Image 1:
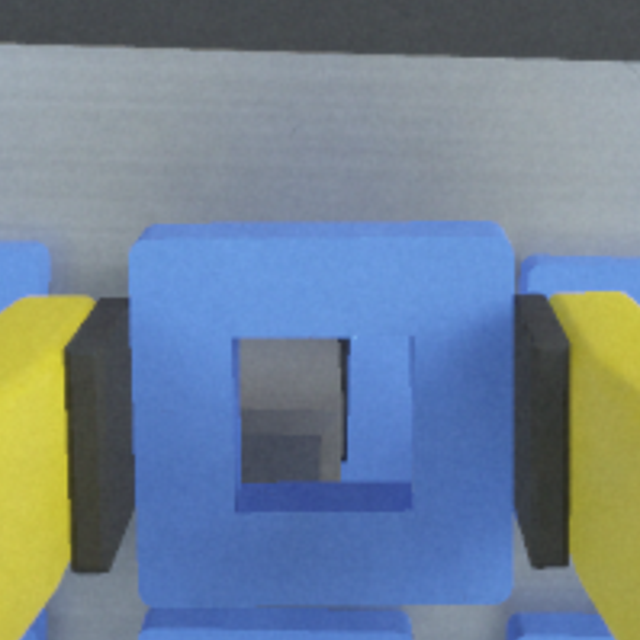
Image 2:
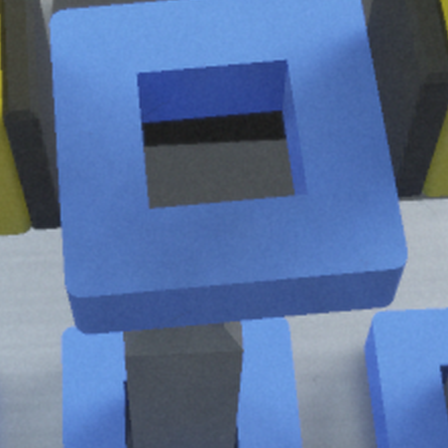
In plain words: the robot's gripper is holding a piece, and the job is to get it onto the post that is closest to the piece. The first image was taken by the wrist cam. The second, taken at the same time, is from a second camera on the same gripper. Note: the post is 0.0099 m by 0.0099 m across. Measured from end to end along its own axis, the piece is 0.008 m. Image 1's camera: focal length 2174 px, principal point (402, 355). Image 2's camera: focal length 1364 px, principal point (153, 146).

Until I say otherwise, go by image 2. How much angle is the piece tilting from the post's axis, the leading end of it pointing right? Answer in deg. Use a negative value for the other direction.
1
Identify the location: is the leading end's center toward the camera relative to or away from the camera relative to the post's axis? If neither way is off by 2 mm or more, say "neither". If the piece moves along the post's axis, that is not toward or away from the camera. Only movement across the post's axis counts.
Away
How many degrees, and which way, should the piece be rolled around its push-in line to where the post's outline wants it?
2° clockwise.
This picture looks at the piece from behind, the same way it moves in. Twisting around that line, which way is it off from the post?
Counterclockwise.
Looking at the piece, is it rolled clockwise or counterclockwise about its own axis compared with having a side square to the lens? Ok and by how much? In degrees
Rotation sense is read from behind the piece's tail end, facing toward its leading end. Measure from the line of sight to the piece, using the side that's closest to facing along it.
Counterclockwise, 7 degrees
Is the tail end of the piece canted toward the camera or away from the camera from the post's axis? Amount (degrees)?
Toward, 2 degrees
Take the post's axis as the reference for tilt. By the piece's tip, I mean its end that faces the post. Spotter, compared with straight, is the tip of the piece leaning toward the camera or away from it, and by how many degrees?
Away from the camera, 2°
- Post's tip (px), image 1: (273, 479)
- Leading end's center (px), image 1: (325, 399)
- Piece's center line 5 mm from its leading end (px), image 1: (324, 415)
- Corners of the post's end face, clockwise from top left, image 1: (228, 433), (320, 435), (318, 524), (226, 523)
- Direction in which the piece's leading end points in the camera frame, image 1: [-0.02, -0.19, 0.98]
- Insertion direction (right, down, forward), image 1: [-0.04, -0.15, 0.99]
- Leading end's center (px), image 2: (219, 179)
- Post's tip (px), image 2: (180, 291)
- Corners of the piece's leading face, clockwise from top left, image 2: (58, 63), (348, 37), (397, 307), (75, 337)
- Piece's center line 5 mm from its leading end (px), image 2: (219, 151)
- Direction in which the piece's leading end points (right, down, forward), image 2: [0.04, 0.47, 0.88]
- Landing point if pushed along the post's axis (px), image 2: (217, 213)
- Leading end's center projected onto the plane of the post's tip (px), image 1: (325, 385)
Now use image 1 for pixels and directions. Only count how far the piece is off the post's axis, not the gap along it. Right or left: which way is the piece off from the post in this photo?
It's off to the right.
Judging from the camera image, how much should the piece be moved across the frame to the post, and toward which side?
3.8 mm toward the left
